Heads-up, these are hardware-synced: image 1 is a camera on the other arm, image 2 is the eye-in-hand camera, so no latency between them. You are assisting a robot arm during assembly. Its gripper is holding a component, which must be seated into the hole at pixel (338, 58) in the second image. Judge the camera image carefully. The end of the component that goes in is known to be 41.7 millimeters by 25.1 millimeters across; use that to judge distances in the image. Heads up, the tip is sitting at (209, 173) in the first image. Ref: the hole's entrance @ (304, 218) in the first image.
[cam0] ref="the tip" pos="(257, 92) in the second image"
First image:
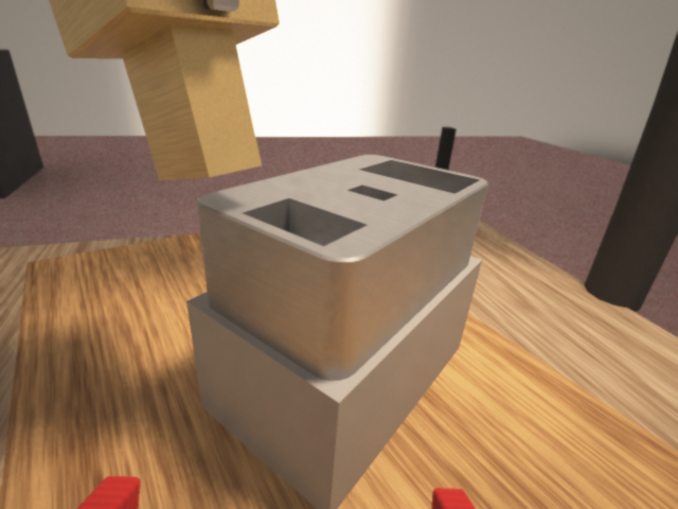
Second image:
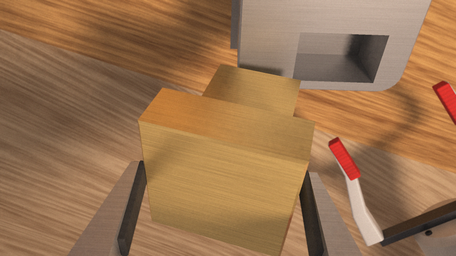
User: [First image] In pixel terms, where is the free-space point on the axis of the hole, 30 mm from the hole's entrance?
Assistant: (305, 145)

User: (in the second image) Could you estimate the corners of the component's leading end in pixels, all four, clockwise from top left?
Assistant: (220, 63), (301, 80), (292, 119), (218, 102)

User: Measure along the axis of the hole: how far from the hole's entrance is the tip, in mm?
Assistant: 13 mm

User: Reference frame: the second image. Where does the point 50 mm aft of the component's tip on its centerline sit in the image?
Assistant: (231, 156)

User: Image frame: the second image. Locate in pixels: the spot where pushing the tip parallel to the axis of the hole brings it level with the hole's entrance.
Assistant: (256, 79)

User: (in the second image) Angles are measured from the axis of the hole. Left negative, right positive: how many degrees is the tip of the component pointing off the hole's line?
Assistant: 14.1°

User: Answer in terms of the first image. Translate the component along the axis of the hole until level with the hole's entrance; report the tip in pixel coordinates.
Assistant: (211, 201)

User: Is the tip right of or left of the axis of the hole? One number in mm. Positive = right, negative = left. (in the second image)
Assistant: -45

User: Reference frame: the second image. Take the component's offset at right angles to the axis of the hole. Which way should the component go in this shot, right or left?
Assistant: It should go right.

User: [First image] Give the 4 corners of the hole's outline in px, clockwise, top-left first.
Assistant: (241, 213), (289, 198), (368, 224), (323, 246)

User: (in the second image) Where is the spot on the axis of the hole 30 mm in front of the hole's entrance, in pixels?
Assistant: (352, 90)

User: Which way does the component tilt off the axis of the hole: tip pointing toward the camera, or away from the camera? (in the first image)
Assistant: Toward

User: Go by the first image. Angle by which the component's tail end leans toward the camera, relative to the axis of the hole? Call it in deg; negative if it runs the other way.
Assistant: -10.8

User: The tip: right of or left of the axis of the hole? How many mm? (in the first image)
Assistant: Left, 39 mm
